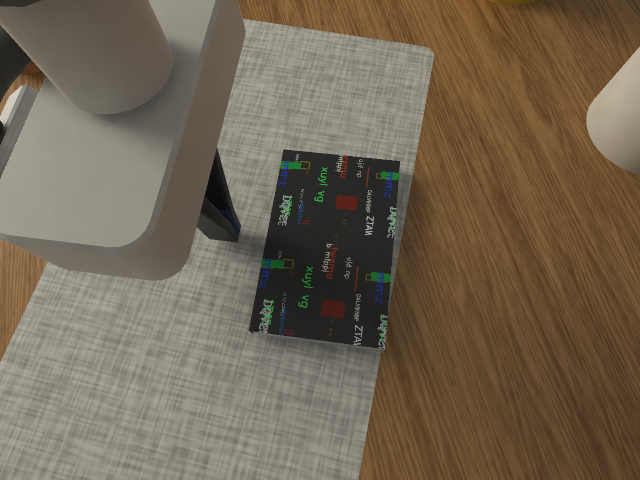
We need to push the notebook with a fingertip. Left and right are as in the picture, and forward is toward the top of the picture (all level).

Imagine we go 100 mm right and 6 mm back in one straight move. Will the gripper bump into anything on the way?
Yes
